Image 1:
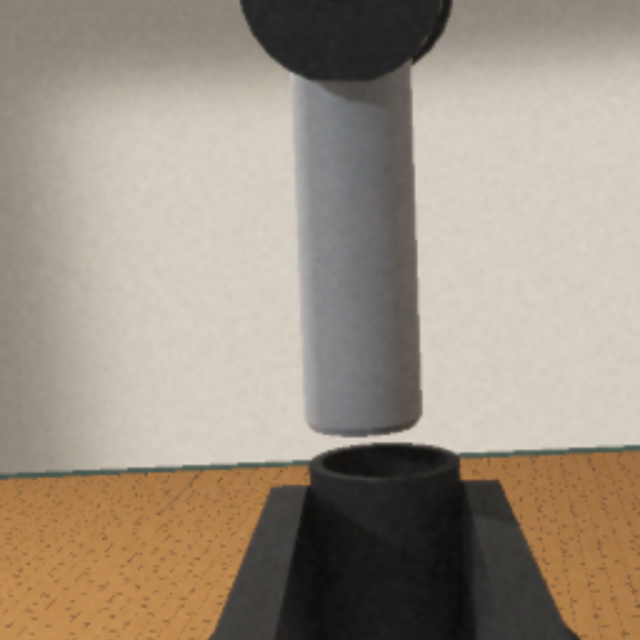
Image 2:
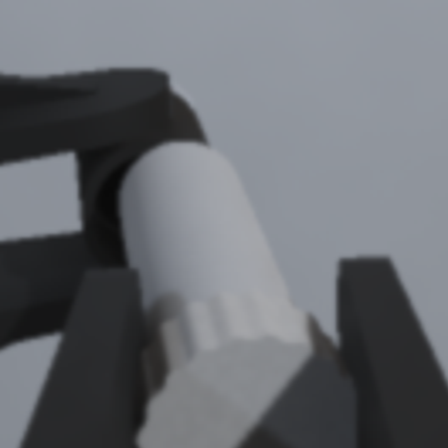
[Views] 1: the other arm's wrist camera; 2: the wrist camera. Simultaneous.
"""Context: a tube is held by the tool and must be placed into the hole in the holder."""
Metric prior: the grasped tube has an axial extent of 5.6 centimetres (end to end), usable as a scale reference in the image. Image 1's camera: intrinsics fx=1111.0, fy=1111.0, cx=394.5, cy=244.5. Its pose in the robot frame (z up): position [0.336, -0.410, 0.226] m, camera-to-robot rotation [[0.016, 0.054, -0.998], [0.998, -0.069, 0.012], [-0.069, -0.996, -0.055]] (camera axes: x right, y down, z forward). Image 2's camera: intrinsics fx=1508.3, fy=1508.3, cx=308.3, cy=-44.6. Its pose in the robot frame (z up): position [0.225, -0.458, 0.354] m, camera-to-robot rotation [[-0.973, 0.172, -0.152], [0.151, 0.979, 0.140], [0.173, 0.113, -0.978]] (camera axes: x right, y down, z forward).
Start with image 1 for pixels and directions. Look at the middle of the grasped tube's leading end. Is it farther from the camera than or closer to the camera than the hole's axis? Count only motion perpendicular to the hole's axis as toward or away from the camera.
farther
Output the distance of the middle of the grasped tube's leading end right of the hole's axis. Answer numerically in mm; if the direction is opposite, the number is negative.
-2.1
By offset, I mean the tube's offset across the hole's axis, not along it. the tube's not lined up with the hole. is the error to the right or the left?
to the left
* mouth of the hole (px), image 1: (384, 460)
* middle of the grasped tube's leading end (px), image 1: (363, 424)
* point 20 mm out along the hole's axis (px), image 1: (379, 270)
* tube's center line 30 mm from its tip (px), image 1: (353, 143)
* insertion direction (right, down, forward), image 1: [0.03, 1.00, 0.06]
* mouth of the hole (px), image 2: (155, 213)
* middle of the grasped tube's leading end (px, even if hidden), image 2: (180, 198)
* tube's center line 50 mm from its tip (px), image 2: (243, 410)
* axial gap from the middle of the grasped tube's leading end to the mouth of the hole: 3.2 mm
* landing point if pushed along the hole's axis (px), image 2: (177, 189)
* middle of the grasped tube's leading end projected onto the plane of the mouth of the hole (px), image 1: (364, 454)
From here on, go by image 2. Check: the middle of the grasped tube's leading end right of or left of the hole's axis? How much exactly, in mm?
right, 2.9 mm
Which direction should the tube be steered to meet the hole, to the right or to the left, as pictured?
It should be steered to the left.
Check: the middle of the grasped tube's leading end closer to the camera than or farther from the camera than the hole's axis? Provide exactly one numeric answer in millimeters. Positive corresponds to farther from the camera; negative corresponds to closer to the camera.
-1.9
